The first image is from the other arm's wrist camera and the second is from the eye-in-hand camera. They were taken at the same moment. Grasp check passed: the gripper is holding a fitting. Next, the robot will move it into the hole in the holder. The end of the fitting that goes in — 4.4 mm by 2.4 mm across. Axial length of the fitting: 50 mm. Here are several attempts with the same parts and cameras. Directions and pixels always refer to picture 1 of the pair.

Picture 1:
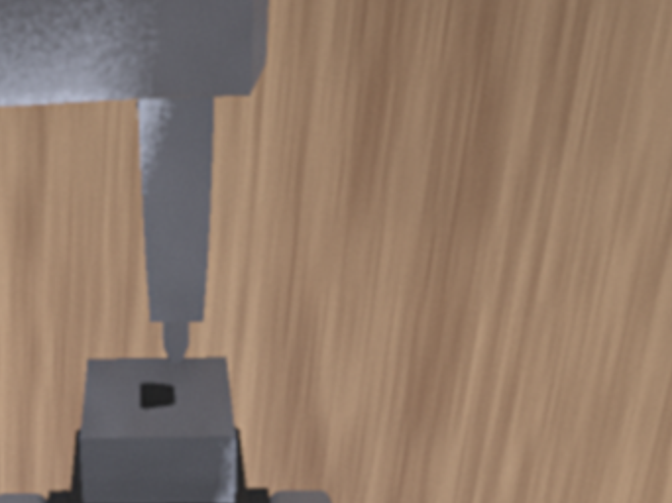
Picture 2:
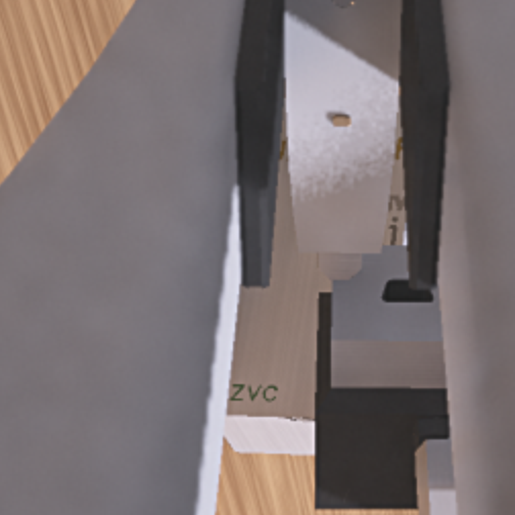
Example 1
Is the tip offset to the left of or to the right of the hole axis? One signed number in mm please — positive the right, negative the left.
2

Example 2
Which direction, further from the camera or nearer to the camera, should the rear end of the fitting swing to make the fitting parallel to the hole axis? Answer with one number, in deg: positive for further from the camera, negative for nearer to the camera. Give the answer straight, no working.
0

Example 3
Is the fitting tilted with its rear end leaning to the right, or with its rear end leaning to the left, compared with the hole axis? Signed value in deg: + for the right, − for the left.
0

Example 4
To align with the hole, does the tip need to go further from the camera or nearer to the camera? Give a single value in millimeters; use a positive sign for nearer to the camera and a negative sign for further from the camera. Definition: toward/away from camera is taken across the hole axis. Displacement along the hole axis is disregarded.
7

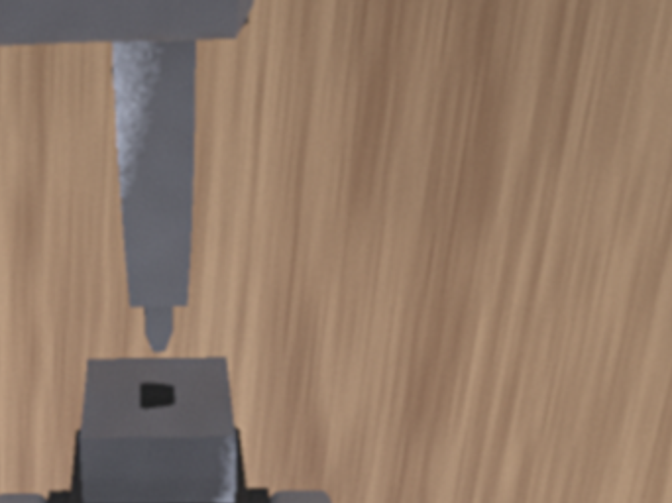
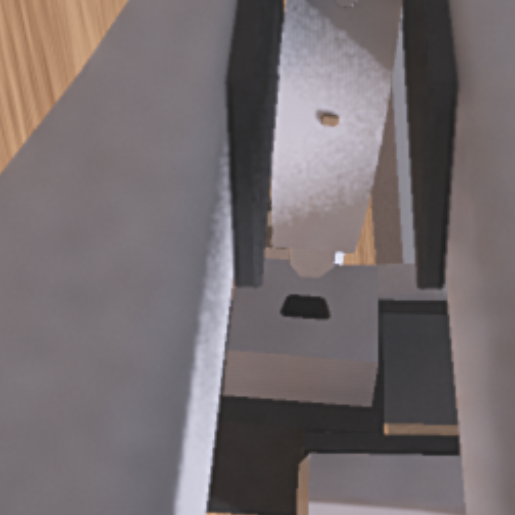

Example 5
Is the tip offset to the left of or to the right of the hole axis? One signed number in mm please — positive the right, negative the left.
0

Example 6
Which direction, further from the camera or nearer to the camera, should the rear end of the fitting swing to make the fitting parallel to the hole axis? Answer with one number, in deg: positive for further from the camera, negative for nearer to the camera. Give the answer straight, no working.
0

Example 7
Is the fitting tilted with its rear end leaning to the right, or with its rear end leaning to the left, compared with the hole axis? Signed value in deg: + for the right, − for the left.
0

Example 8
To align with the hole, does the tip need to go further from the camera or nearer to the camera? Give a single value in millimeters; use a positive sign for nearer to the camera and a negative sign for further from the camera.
0

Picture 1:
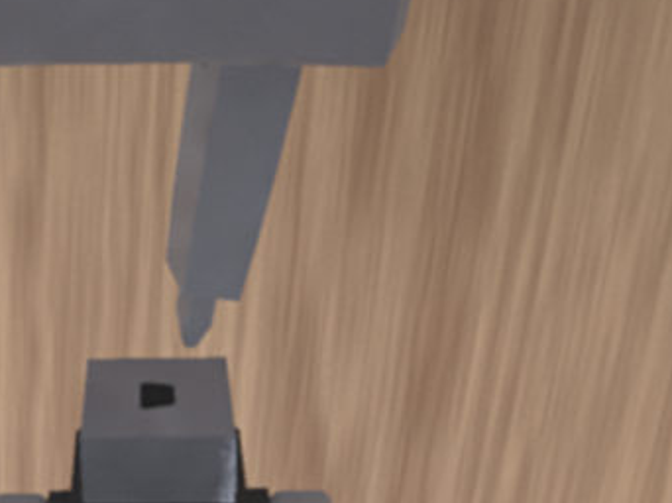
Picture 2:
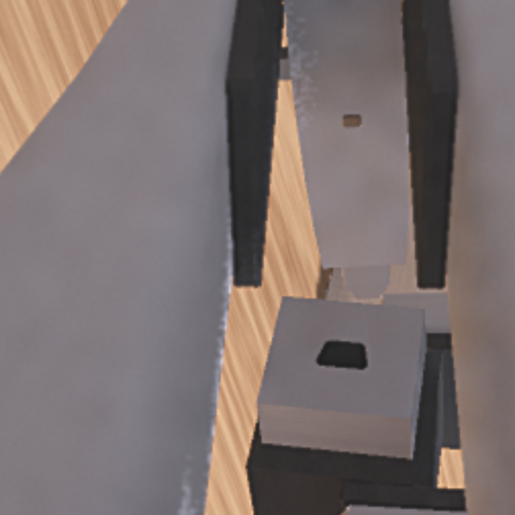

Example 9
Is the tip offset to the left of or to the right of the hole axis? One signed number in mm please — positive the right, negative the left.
3

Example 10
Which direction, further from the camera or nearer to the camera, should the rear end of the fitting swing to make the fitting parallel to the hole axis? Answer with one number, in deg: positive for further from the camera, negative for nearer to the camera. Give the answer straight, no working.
-3

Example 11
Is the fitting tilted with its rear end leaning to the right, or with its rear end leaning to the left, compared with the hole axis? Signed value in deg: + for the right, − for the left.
10

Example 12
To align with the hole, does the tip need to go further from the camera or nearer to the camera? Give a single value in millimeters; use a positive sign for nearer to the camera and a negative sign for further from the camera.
-2

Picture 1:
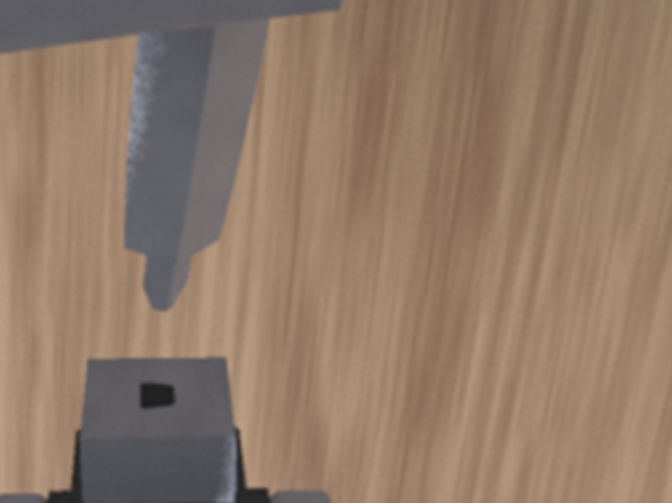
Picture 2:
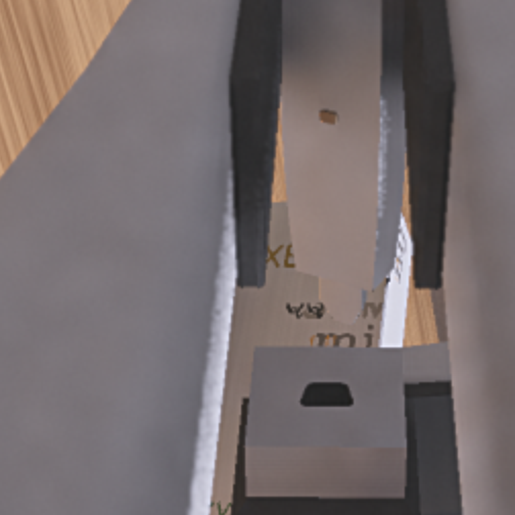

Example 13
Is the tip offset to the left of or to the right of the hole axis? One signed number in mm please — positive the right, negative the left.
1

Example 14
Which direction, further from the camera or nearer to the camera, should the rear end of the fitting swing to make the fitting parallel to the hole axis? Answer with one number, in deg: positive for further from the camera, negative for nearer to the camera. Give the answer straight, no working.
-1

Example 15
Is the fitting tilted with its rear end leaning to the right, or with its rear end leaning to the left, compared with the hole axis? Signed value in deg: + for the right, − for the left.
9

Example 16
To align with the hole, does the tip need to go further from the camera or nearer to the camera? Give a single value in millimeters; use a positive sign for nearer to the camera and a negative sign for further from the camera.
-2

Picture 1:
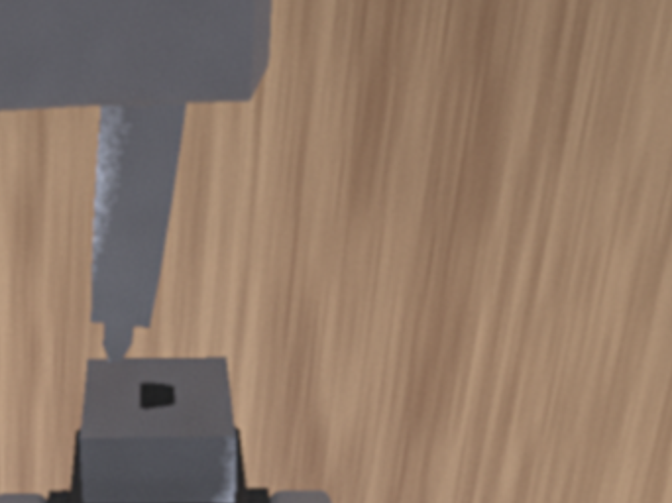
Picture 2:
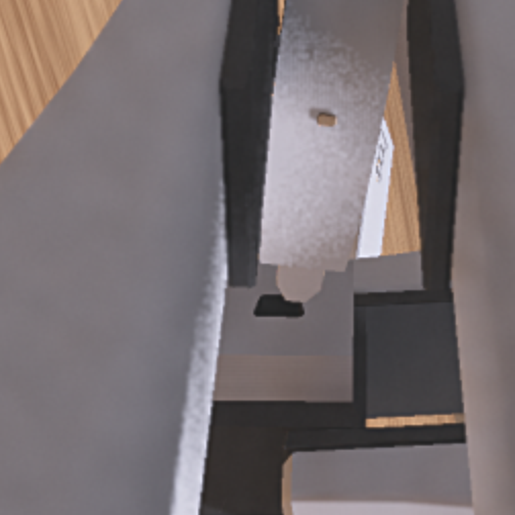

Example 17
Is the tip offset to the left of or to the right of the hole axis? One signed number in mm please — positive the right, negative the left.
-3

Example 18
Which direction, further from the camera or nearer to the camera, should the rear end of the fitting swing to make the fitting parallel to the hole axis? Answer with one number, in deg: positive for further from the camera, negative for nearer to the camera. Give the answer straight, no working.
8

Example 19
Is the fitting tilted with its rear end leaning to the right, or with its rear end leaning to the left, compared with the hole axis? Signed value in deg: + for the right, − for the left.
7

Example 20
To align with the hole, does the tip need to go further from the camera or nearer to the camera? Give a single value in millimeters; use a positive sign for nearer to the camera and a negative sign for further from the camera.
-2

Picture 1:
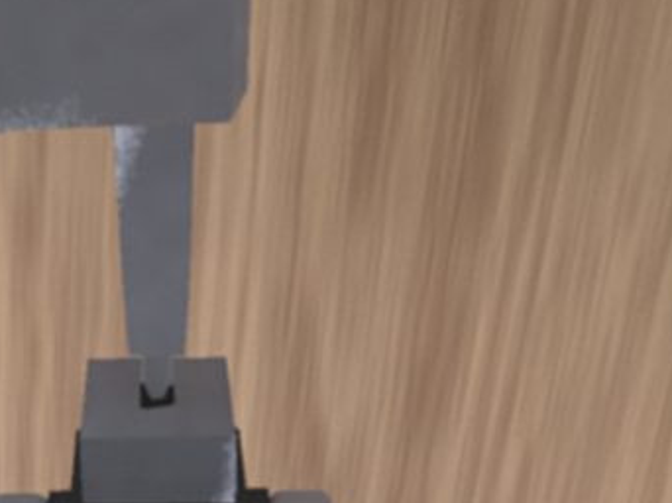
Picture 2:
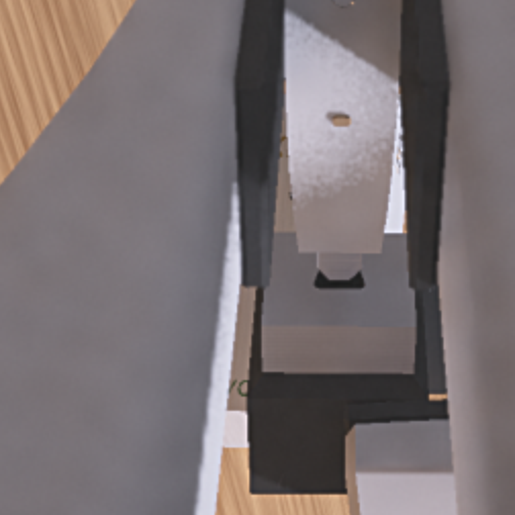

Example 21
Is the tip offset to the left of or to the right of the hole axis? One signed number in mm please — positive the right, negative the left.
0

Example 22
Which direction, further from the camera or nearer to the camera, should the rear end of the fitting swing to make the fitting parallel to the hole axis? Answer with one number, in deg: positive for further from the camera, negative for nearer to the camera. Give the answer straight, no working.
0

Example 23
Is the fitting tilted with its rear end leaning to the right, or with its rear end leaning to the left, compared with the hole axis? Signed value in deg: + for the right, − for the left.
0

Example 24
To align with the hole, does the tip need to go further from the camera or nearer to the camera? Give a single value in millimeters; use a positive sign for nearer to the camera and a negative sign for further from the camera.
0
